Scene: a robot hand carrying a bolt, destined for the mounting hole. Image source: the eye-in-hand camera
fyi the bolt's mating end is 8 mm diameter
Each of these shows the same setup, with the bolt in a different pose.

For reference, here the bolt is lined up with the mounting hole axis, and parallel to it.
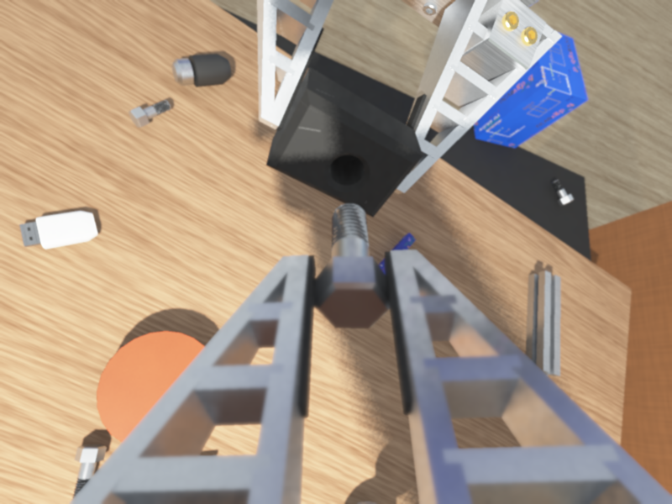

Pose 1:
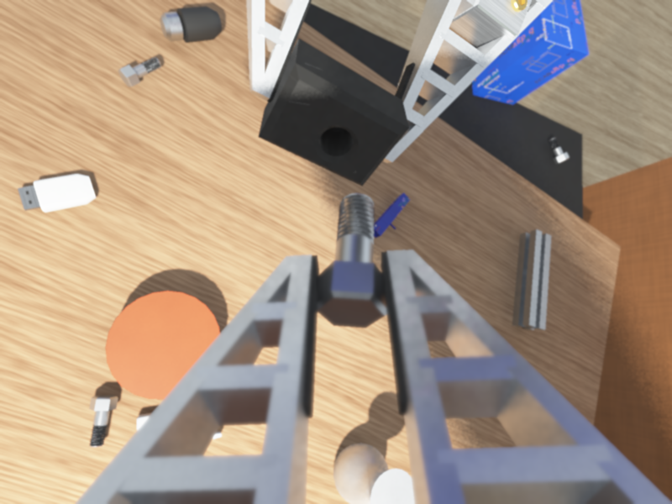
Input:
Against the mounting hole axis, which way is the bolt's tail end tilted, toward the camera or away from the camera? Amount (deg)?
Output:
Away, 4.2°
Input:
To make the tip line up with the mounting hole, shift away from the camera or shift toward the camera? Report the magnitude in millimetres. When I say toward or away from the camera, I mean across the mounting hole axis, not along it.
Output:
Away, 2.6 mm
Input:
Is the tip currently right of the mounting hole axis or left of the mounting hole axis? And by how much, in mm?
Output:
Right, 4.6 mm
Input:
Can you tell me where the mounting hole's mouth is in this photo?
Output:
[336, 145]
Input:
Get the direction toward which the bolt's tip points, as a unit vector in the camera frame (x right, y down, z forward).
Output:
[0.08, -0.79, 0.60]

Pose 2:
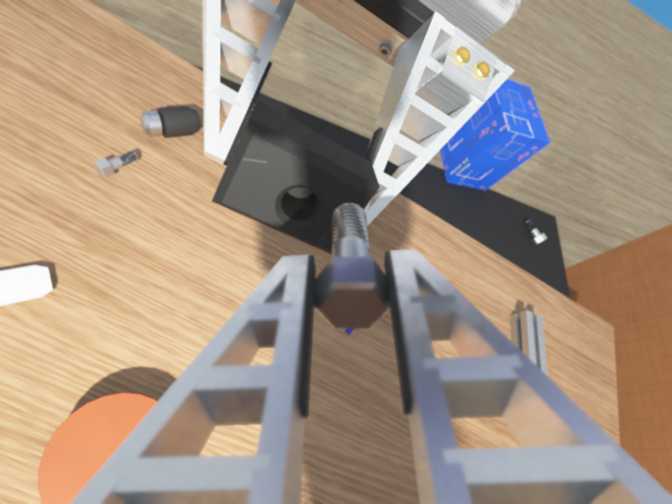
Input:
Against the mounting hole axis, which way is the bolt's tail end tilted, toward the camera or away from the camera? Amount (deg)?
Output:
Away, 7.0°
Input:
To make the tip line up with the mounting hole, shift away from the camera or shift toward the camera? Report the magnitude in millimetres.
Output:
Away, 0.9 mm
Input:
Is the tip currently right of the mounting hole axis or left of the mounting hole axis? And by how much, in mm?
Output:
Right, 11.6 mm
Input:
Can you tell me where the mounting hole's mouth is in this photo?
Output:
[299, 207]
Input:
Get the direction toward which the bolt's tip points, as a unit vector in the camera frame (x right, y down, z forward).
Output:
[0.00, -0.67, 0.74]

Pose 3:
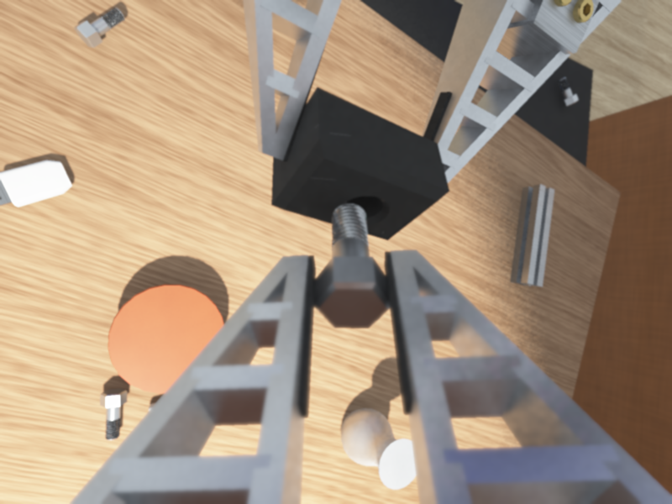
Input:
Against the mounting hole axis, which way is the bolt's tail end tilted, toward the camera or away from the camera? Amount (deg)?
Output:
Toward, 17.8°
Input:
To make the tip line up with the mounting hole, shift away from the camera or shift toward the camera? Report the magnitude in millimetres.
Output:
Away, 1.9 mm
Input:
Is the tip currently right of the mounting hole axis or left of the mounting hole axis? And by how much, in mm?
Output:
Left, 3.6 mm
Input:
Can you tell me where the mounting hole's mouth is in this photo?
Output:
[363, 212]
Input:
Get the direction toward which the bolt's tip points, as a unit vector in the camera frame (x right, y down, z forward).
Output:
[0.00, -0.67, 0.74]

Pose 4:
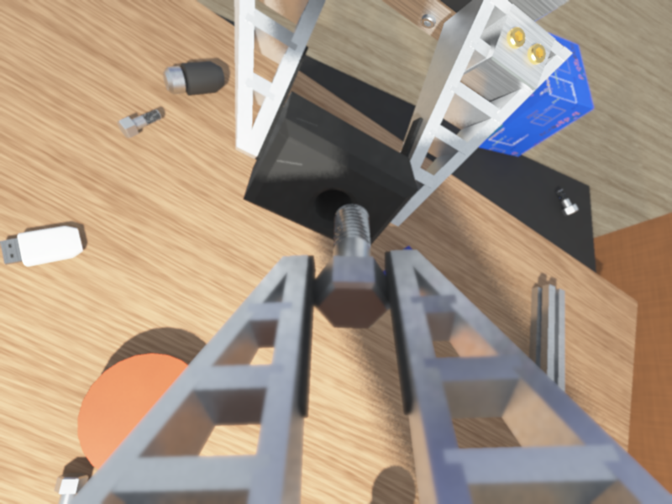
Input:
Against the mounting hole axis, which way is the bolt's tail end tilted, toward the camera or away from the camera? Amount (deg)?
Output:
Toward, 0.5°
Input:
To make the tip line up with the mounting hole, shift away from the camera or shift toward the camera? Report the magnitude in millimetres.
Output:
Away, 0.3 mm
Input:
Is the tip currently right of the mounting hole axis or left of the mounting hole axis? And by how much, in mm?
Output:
Right, 4.3 mm
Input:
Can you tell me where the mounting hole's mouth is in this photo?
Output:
[333, 209]
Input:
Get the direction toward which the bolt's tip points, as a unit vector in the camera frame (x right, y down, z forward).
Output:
[0.03, -0.66, 0.75]

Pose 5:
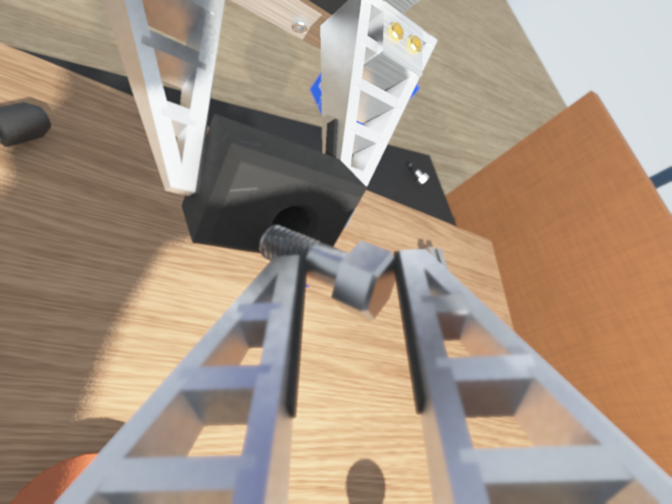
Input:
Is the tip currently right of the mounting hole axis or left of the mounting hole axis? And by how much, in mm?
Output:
Left, 5.9 mm
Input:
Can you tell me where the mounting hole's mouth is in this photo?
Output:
[293, 226]
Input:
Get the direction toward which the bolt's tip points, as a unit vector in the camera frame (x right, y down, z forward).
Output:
[-0.84, -0.33, 0.43]

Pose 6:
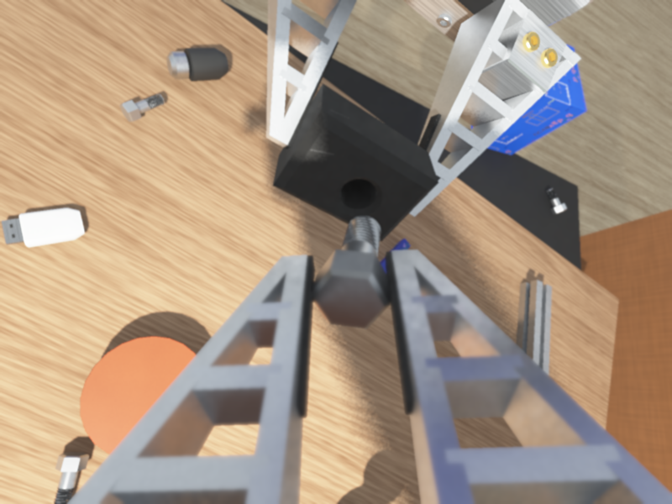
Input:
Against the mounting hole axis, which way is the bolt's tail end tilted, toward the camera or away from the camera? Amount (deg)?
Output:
Toward, 13.0°
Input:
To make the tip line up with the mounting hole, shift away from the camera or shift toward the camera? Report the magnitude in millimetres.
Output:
Toward, 1.4 mm
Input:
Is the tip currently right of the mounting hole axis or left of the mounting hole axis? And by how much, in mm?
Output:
Right, 0.7 mm
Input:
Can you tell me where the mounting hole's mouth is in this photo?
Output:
[358, 197]
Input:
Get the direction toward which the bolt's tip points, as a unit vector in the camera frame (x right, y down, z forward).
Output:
[0.16, -0.51, 0.85]

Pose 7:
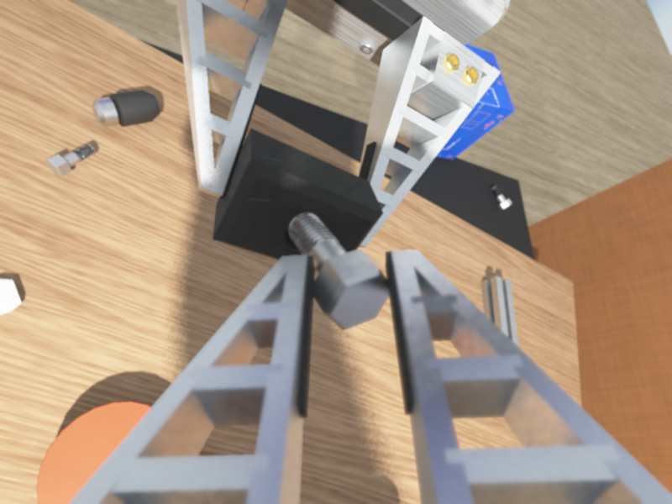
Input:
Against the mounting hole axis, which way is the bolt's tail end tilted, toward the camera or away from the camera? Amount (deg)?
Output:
Toward, 1.6°
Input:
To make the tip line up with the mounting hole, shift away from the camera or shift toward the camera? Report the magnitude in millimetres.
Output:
Away, 5.5 mm
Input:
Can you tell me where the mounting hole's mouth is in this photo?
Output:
[304, 239]
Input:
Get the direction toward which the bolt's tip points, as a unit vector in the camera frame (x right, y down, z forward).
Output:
[-0.44, -0.54, 0.71]
